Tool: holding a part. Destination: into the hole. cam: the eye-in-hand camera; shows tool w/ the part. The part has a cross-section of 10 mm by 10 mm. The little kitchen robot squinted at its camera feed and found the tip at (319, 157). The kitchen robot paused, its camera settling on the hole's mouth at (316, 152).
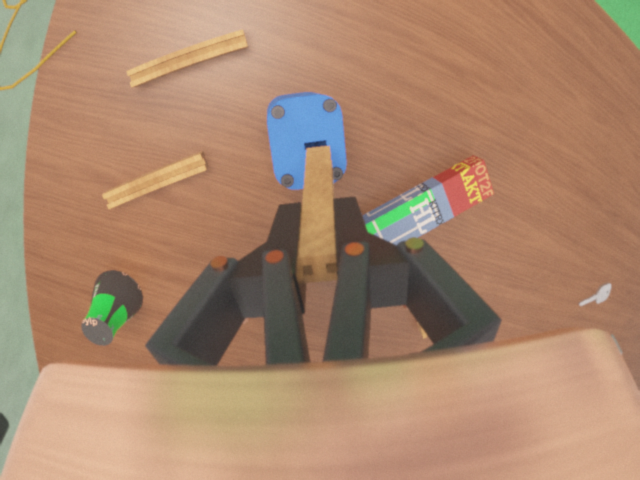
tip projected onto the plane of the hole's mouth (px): (316, 152)
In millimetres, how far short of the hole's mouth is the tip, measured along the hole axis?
Hard to tell when looking along the axis: probably 0 to 18 mm. A look from the side would settle it.
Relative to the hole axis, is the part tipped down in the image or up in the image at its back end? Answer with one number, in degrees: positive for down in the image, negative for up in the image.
14
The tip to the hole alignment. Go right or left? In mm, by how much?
right, 0.1 mm
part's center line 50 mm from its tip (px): (319, 227)
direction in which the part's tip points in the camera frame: [0.00, -0.63, 0.77]
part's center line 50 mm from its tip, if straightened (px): (342, 191)
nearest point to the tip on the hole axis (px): (319, 157)
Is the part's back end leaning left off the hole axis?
yes
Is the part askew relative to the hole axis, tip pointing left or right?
right
